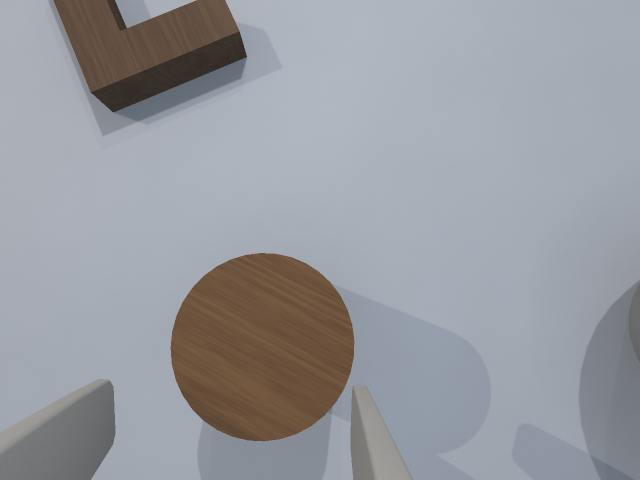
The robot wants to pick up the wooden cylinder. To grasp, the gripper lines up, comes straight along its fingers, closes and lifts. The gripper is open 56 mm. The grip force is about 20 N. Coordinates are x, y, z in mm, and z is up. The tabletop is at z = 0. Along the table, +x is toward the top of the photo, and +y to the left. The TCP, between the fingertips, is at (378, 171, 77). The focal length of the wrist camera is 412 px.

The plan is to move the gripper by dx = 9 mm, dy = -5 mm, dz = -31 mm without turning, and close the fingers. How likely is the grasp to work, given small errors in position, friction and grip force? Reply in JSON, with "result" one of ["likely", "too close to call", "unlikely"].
{"result": "likely"}

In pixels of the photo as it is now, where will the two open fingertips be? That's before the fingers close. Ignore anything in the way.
(178, 353) and (357, 357)
